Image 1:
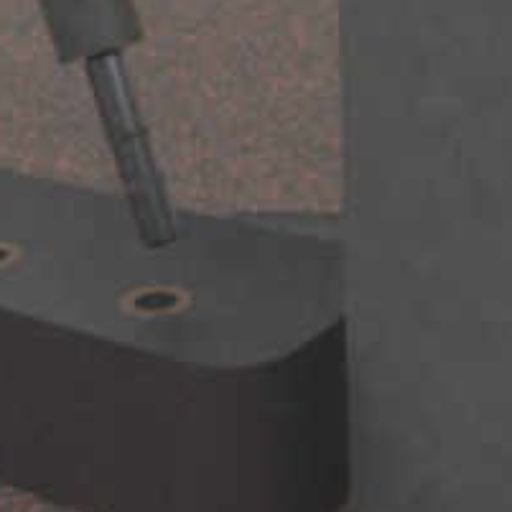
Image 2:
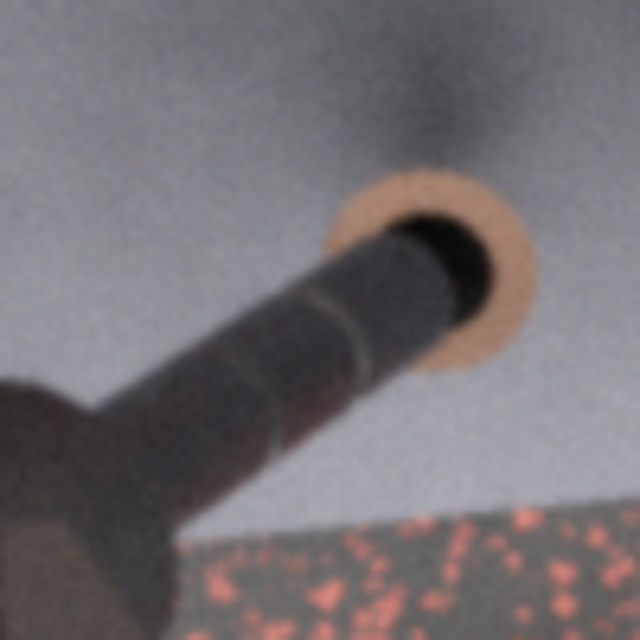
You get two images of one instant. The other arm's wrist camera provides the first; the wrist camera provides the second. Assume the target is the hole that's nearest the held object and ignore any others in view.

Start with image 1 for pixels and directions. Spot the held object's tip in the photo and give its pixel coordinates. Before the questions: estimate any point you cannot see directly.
(163, 243)
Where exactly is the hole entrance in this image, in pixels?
(155, 301)
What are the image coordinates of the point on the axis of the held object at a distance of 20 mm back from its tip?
(122, 116)
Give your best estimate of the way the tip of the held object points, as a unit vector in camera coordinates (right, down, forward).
[0.29, 0.95, 0.09]
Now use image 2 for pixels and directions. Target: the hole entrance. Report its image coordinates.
(429, 272)
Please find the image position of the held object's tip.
(403, 289)
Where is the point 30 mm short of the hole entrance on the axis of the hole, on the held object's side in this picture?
(328, 514)
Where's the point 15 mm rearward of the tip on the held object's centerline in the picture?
(236, 401)
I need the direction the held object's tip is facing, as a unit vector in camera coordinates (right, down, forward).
[0.61, -0.35, 0.71]
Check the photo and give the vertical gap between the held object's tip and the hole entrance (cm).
0.87
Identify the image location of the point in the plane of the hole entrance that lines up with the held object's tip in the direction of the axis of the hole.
(428, 231)
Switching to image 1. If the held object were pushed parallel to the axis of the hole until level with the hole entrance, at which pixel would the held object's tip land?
(166, 296)
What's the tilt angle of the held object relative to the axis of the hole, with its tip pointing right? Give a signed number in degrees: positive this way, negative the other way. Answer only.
+13
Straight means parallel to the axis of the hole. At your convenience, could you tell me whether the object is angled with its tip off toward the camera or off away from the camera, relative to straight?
Toward
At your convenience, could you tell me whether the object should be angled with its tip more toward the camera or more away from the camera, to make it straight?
Away
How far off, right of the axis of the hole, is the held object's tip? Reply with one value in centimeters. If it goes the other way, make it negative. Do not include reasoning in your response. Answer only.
+0.17
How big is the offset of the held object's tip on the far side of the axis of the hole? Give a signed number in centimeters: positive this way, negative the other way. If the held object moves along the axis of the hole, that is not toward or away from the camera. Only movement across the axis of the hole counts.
+0.14
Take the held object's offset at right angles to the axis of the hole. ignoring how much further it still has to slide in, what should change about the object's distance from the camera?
make it closer
